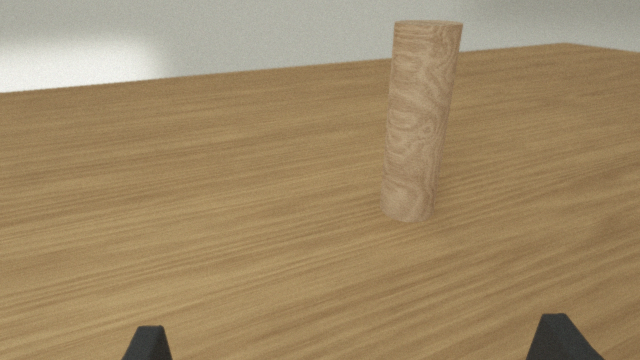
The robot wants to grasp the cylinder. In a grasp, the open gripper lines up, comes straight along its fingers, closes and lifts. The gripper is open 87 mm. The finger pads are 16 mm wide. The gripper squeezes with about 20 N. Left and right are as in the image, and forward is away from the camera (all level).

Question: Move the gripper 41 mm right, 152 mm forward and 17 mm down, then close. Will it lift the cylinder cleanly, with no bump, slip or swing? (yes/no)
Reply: no
